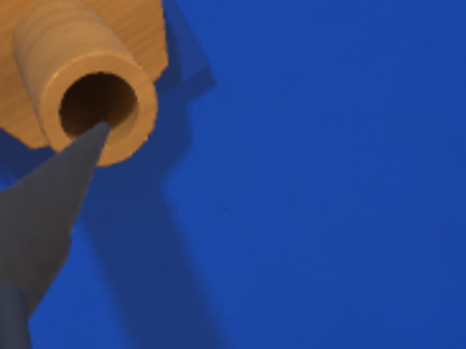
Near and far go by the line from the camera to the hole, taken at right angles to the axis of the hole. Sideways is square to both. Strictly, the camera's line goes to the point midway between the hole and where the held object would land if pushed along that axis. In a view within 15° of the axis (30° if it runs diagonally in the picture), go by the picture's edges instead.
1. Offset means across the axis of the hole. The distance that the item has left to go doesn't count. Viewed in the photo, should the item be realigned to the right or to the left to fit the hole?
Right

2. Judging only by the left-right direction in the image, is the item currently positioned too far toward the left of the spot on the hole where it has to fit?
Yes

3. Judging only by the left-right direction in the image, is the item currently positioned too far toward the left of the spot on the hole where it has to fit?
Yes

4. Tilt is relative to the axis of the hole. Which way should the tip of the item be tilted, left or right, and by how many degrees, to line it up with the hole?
Left, 17 degrees

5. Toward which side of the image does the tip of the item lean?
Right

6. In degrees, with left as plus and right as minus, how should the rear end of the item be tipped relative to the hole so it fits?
-17°
